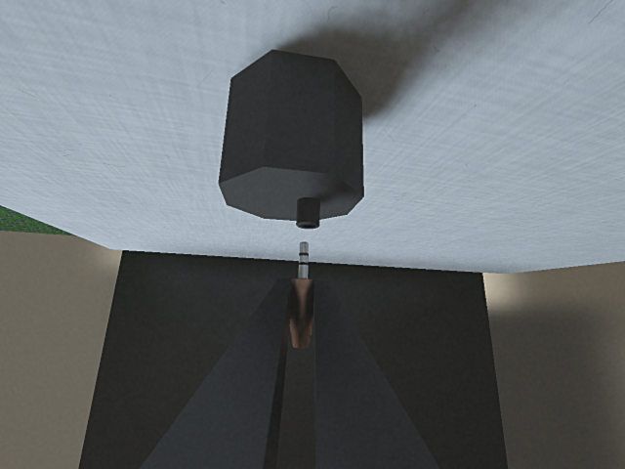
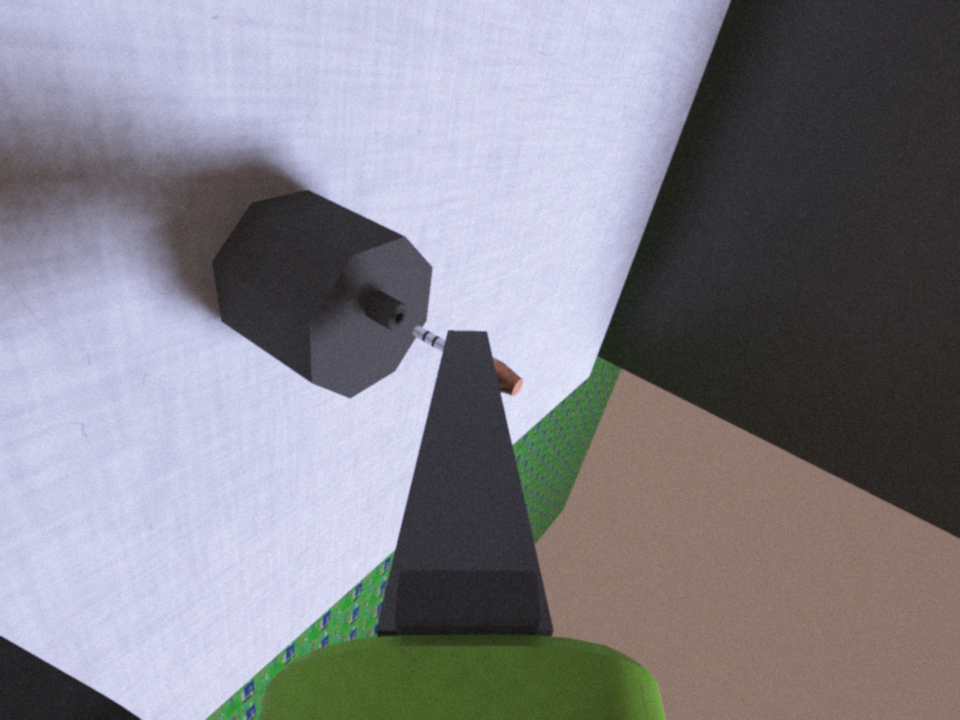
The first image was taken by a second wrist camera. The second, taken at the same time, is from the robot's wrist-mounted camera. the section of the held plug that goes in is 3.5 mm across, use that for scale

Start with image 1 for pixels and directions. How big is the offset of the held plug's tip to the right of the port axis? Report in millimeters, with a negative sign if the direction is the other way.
-1.2
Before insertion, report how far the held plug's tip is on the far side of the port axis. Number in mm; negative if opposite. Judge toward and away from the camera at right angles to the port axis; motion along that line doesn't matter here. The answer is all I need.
0.0
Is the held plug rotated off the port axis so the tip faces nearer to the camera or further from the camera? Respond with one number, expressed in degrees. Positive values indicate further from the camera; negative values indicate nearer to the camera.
0
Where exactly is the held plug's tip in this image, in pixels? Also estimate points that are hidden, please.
[304, 242]
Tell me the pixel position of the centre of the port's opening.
[307, 226]
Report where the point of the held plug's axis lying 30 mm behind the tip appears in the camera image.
[301, 325]
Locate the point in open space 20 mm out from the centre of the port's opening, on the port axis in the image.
[306, 278]
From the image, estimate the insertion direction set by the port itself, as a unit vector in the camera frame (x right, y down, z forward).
[0.03, -0.97, 0.25]
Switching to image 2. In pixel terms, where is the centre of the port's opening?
[399, 317]
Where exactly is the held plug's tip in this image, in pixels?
[415, 330]
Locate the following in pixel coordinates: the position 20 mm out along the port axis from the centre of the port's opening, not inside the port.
[450, 347]
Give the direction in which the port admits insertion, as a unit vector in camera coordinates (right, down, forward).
[-0.80, -0.45, 0.39]
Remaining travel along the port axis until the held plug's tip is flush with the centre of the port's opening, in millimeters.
6.4 mm
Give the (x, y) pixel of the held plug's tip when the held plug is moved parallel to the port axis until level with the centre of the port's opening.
[399, 321]
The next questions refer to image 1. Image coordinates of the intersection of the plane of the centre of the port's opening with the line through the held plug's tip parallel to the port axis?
[304, 226]
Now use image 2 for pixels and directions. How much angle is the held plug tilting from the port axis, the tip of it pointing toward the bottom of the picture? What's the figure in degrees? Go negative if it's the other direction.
0
